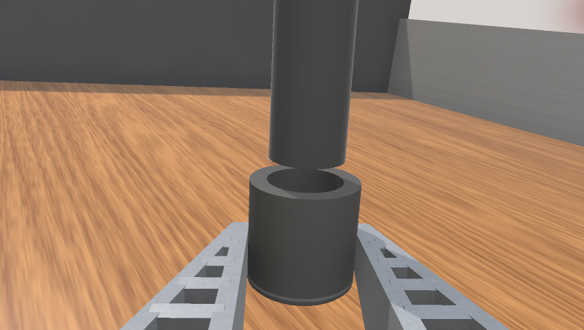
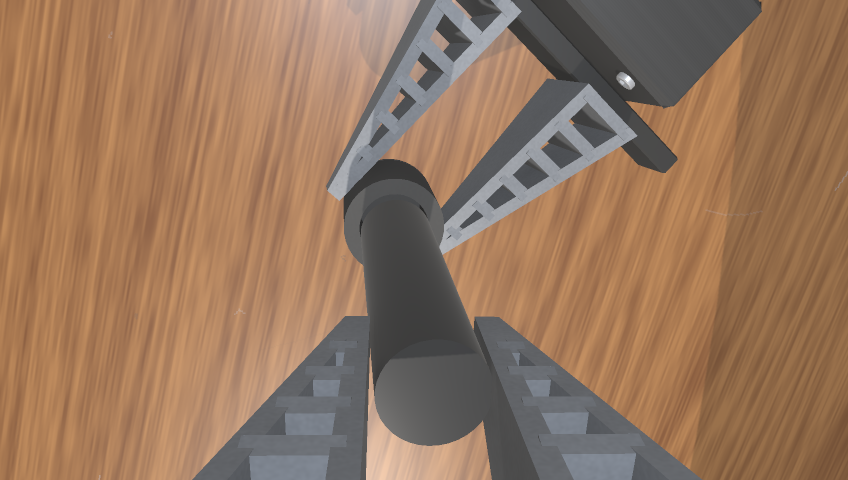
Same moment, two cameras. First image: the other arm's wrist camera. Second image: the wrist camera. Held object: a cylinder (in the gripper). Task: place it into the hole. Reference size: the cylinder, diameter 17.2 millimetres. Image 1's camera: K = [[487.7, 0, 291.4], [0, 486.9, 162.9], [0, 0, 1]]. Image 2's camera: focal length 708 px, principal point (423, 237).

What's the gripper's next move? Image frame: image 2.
It's lined up and straight, so slide it straight in.
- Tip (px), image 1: (306, 157)
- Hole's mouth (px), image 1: (305, 179)
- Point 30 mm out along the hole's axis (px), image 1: (313, 43)
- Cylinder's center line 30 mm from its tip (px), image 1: (315, 18)
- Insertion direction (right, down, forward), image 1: [-0.05, 0.96, 0.28]
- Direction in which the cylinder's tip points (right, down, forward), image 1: [-0.05, 0.96, 0.28]
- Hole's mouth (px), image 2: (394, 227)
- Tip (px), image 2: (395, 233)
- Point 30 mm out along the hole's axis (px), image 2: (404, 269)
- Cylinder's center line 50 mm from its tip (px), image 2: (416, 318)
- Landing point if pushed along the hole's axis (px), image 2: (394, 227)
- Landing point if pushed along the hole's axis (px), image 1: (305, 179)
